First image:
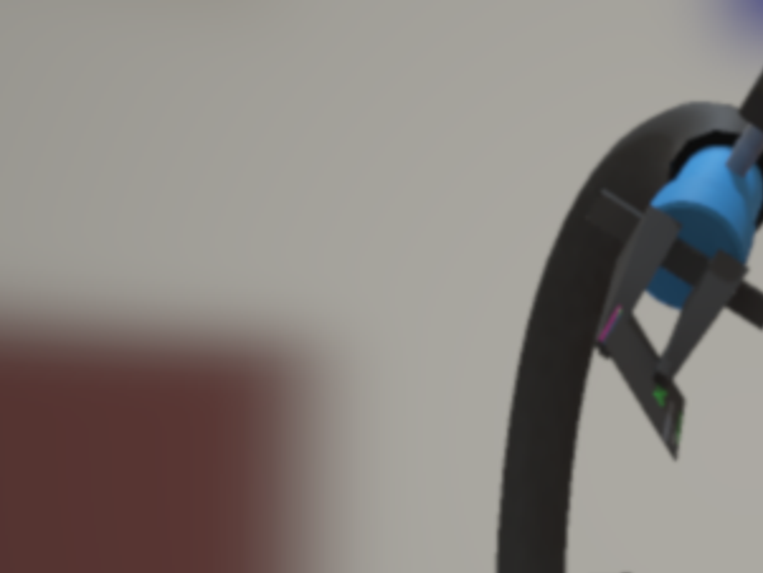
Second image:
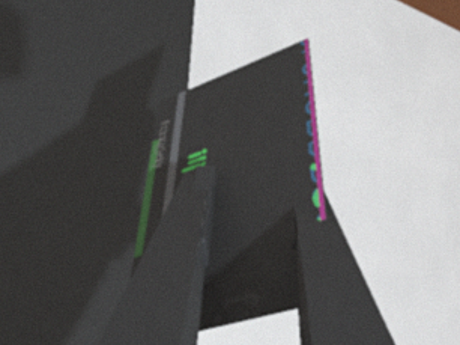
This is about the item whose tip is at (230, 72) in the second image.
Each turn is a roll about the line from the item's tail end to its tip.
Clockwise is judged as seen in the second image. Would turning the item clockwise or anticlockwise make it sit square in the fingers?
clockwise

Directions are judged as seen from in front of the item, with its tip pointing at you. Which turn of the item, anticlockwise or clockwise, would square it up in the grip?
anticlockwise

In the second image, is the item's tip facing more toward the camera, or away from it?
away
